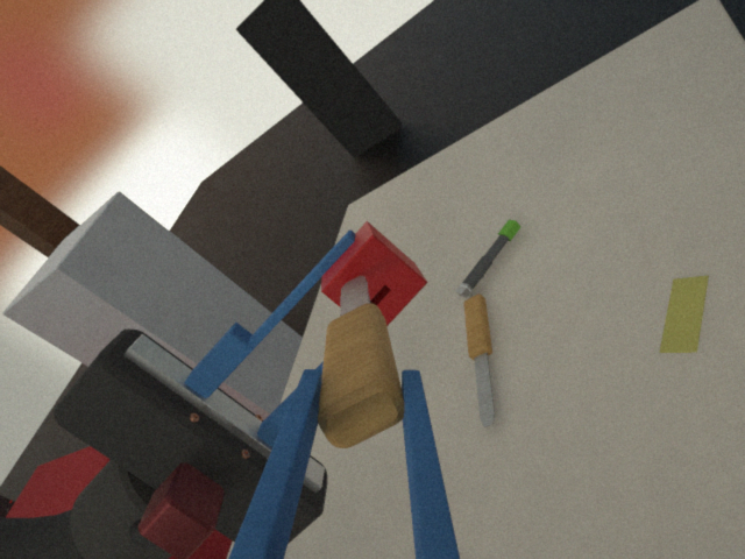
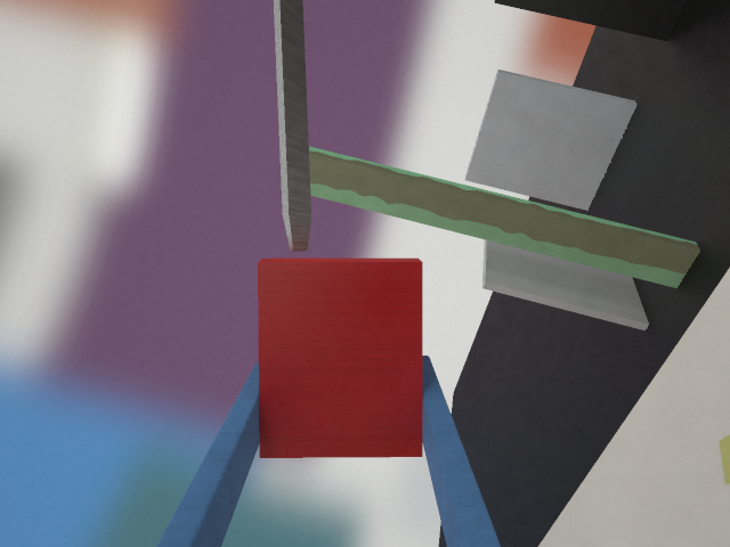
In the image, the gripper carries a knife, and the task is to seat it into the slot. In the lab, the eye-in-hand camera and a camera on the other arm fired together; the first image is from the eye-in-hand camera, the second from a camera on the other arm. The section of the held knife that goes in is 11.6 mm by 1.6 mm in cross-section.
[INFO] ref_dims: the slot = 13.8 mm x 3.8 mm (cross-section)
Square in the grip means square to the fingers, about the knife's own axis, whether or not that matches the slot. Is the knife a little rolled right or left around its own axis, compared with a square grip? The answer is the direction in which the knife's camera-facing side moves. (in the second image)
right

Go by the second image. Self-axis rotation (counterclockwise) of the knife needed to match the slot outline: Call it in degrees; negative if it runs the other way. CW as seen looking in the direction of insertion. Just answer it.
20

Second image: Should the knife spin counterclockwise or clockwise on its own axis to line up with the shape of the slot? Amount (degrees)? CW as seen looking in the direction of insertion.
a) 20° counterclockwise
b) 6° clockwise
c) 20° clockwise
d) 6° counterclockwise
a

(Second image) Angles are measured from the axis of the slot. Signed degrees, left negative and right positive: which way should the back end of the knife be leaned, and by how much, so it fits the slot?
+2°

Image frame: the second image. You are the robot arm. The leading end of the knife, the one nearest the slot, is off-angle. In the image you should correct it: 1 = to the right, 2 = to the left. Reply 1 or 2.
2

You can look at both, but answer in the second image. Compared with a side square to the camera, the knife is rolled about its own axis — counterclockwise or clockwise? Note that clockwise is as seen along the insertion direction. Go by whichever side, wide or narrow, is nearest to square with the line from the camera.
clockwise

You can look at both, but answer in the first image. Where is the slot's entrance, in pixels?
(377, 298)

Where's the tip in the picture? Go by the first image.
(353, 280)

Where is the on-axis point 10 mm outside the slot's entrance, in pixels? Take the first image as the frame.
(379, 304)

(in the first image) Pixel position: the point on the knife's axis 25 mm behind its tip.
(354, 294)

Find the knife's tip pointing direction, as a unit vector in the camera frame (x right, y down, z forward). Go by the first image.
[-0.05, -0.23, 0.97]

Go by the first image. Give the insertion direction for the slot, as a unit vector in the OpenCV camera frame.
[-0.07, -0.25, 0.97]

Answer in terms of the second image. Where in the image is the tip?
(299, 250)

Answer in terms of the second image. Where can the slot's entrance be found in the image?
(361, 258)

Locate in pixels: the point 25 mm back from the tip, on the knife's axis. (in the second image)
(294, 141)

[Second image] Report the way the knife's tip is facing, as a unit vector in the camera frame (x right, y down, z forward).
[0.04, 1.00, 0.03]

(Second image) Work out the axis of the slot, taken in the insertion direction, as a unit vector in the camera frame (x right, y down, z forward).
[0.00, 1.00, 0.03]

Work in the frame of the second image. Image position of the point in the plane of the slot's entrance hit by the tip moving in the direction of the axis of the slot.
(299, 258)

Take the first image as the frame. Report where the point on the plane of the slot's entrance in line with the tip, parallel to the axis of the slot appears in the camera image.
(353, 279)
